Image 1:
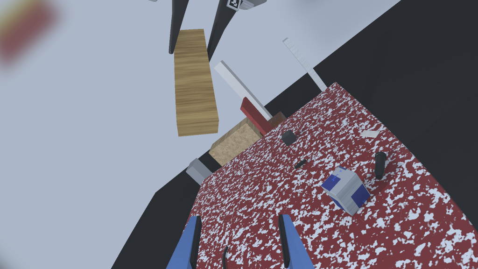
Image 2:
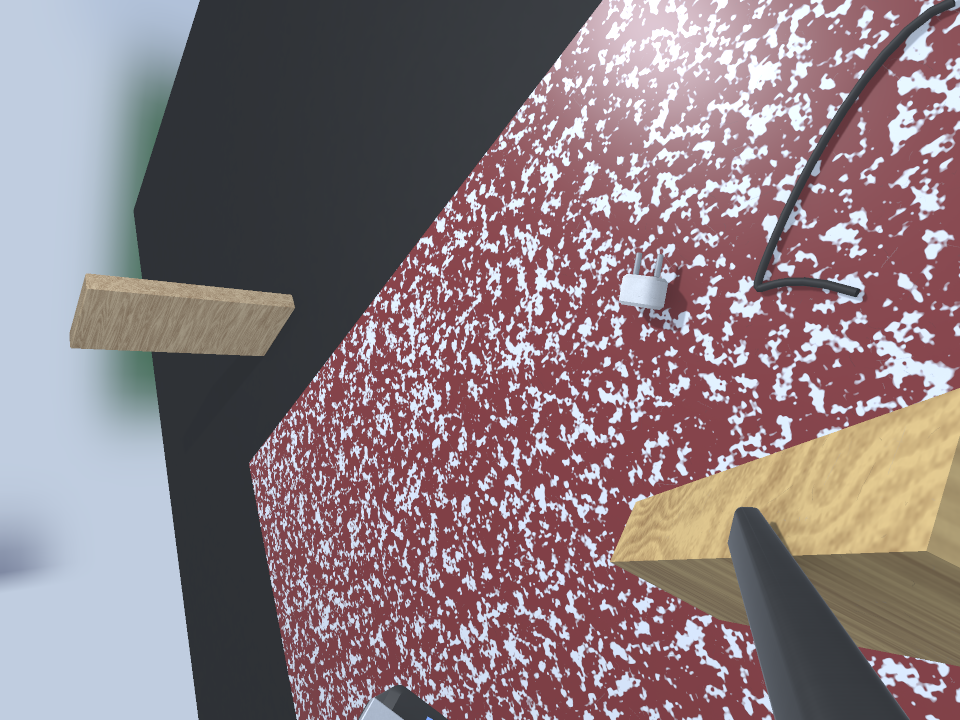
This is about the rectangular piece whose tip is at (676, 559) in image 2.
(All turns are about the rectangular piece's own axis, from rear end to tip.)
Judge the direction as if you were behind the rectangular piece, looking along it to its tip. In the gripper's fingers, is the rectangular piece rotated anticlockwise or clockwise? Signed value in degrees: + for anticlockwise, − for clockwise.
-26.8
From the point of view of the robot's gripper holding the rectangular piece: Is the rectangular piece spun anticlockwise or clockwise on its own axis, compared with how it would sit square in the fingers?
Clockwise
